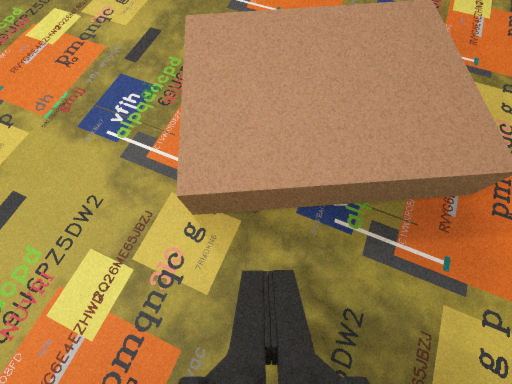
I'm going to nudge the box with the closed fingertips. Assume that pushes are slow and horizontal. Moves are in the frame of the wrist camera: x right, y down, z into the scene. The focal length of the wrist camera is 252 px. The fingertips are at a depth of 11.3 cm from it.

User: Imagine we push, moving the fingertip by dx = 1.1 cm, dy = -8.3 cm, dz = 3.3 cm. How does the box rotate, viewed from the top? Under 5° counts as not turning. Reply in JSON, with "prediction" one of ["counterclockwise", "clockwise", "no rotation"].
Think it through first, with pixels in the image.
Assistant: The push goes from (267, 278) to (284, 115).
In the image, it goes mostly up.
The center of mass is at (320, 99). Projected to the push's height, it's at (323, 88).
The push's line passes left of the center of mass.
Pushing up, left of the center of mass, turns it clockwise.
Answer: {"prediction": "clockwise"}
